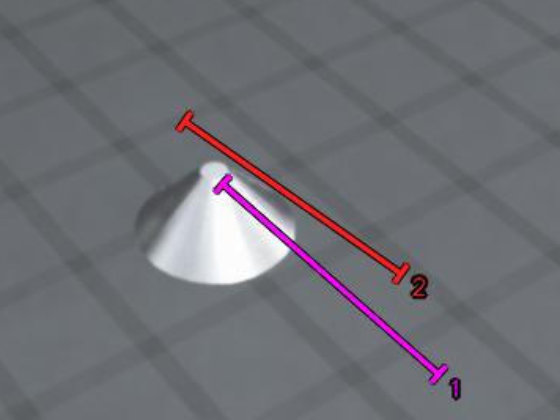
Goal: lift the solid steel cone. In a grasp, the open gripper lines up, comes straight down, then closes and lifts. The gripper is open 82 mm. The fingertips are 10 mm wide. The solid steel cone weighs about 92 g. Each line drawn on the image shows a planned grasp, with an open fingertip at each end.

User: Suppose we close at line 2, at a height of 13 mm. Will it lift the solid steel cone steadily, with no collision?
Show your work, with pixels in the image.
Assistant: Open fingertips: (184, 121) and (401, 273)
Way in: clear.
The fingers overlap it by 1 mm from their tips.
They only catch its edge, so the first finger pushes it aside.
Answer: No.
